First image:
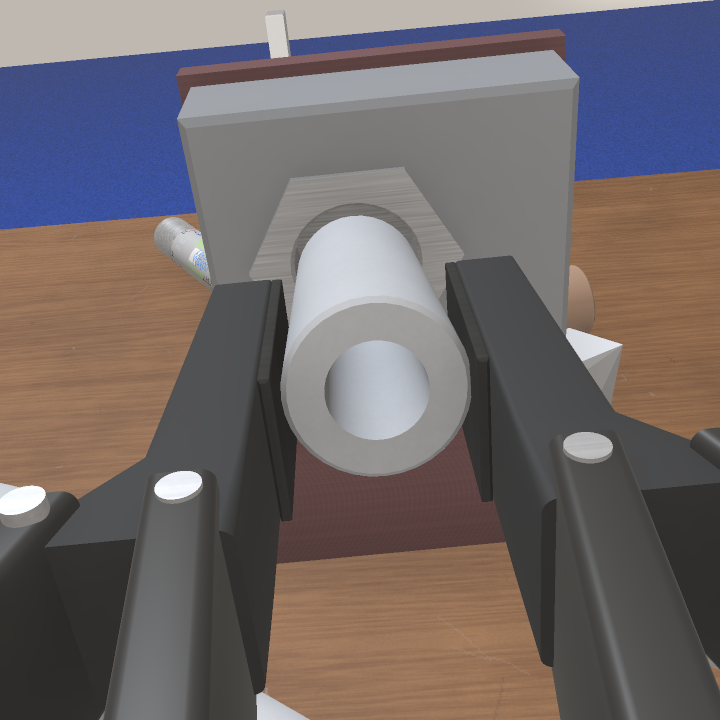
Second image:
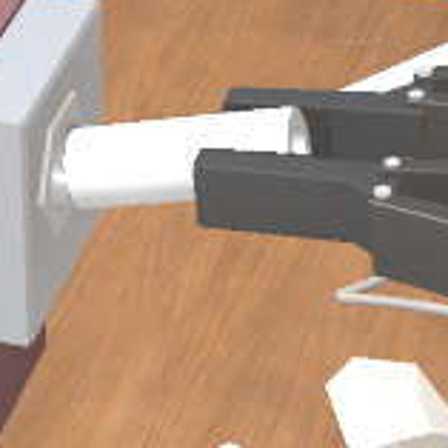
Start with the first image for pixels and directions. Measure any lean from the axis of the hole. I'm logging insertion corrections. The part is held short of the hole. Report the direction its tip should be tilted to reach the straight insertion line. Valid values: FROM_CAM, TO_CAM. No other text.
TO_CAM
